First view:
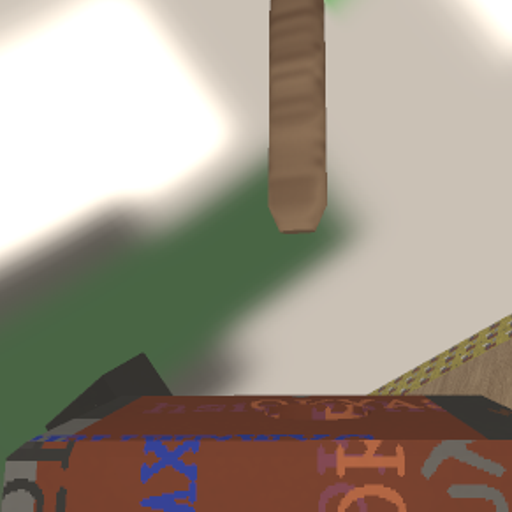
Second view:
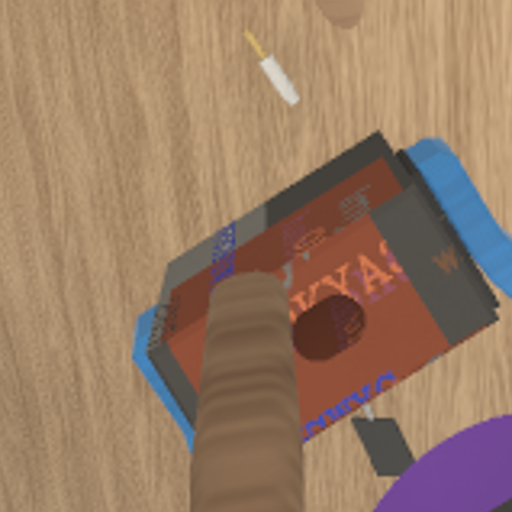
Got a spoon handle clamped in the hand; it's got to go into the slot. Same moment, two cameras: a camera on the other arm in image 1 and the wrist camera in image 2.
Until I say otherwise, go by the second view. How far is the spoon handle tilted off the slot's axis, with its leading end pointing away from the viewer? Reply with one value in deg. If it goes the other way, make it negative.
0
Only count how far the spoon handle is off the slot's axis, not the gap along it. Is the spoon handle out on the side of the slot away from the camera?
No
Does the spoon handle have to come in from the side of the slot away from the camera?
No
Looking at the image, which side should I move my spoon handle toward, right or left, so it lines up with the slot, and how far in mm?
Right, 10 mm
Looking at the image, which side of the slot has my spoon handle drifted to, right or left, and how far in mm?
Left, 10 mm
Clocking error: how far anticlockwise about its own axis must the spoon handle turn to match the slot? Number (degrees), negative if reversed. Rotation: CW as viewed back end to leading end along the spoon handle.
22
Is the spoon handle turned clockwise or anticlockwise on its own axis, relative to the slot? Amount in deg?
22° clockwise
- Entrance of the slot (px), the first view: (316, 410)
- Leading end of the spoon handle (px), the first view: (297, 231)
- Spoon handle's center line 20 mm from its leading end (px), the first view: (297, 106)
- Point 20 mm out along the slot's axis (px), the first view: (315, 225)
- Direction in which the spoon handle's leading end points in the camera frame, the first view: [0.01, 0.99, -0.15]
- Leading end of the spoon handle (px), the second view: (248, 286)
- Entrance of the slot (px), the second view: (328, 327)
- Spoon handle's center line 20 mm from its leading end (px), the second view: (248, 367)
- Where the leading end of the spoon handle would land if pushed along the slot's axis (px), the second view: (248, 226)
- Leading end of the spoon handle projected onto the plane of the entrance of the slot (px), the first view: (297, 384)
